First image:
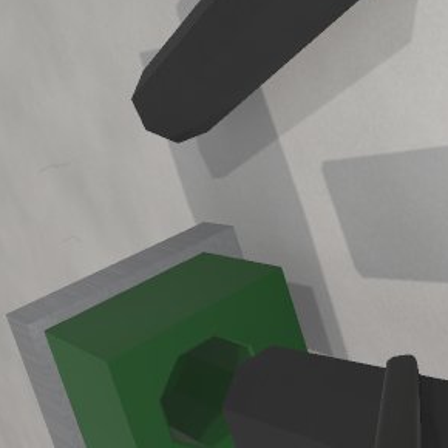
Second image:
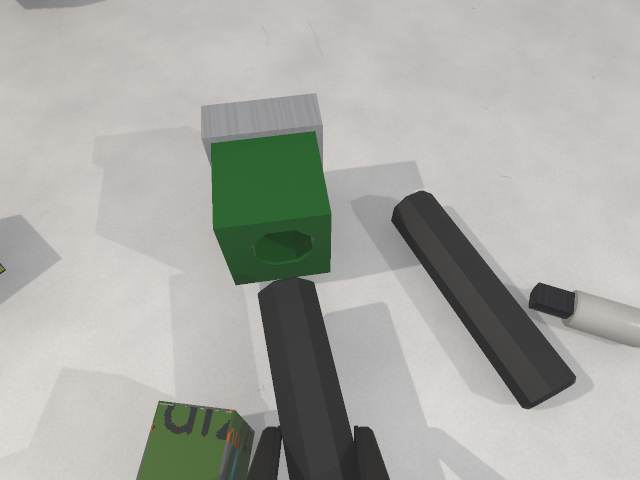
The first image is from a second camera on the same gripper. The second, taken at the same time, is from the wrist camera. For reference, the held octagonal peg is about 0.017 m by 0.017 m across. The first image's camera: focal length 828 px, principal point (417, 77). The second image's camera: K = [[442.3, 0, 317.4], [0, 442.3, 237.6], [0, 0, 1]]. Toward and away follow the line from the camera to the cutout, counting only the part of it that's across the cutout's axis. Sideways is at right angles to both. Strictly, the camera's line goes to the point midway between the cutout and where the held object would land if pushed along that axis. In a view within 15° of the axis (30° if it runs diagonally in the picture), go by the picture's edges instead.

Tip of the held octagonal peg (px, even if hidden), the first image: (267, 399)
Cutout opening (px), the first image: (213, 392)
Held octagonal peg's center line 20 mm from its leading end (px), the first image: (331, 418)
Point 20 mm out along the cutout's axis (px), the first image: (271, 418)
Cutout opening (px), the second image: (283, 248)
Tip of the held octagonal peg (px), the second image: (286, 289)
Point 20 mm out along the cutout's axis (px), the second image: (290, 308)
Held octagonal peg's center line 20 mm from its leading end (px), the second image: (299, 352)
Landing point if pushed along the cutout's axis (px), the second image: (281, 255)
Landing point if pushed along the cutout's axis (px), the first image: (233, 384)
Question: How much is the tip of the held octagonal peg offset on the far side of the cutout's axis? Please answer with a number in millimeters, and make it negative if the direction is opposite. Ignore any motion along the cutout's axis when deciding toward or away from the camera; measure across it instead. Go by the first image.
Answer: 3.1
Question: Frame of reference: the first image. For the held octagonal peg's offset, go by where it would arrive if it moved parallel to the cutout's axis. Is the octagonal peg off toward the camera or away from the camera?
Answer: away from the camera
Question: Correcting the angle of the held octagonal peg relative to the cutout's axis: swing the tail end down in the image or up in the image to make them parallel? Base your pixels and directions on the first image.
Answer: Down
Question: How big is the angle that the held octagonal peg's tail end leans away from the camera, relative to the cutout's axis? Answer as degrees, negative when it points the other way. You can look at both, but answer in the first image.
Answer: -4
